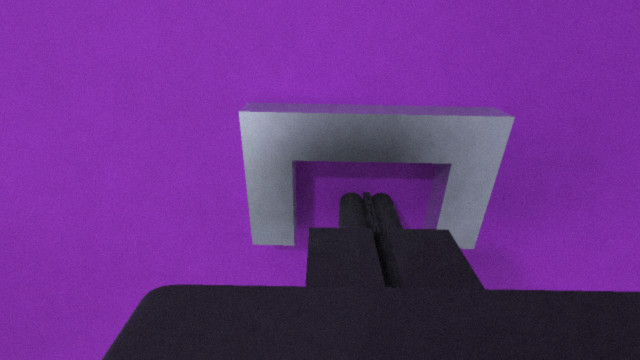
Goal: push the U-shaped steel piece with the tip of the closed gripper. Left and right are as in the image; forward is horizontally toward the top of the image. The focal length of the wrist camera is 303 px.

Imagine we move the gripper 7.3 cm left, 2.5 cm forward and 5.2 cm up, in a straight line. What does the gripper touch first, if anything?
Nothing

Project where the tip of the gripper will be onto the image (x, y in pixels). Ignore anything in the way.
[71, 244]

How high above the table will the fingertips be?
5.6 cm
